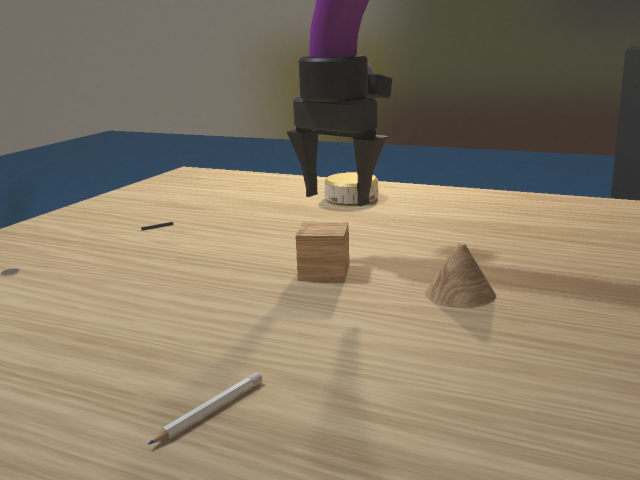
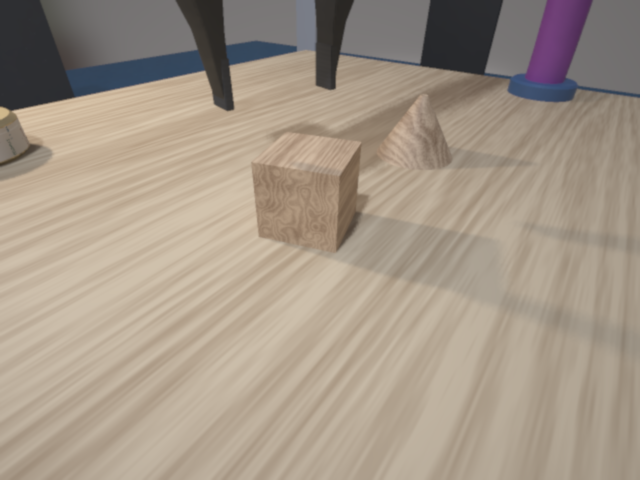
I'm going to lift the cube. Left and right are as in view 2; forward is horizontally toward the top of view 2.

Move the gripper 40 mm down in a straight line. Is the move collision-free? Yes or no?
Yes
